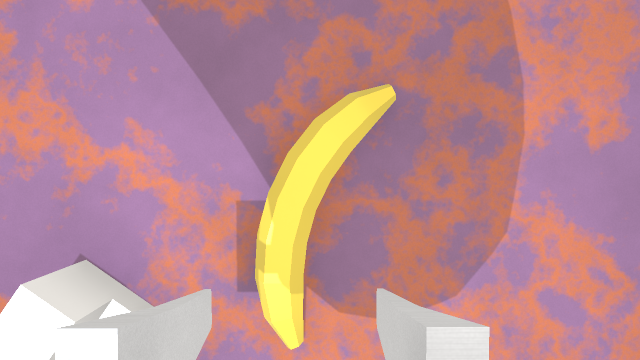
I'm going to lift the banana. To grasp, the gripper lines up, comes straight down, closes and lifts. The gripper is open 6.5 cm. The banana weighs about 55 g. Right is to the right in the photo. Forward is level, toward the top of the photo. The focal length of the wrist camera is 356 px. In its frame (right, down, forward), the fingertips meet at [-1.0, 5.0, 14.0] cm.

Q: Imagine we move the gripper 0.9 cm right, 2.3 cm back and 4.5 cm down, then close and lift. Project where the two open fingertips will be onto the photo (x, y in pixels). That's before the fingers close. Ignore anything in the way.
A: [255, 317] and [380, 317]

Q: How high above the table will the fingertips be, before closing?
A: 1.8 cm

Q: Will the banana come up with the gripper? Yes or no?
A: No
